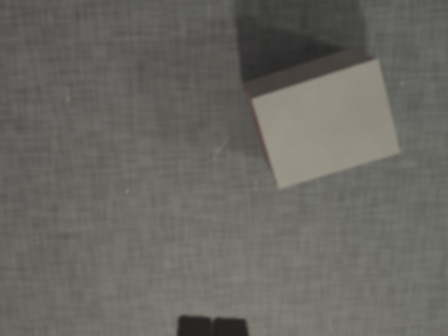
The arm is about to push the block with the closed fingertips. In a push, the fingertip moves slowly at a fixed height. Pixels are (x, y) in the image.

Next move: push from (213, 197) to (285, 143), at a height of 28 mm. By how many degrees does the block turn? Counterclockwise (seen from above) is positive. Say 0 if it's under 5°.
0
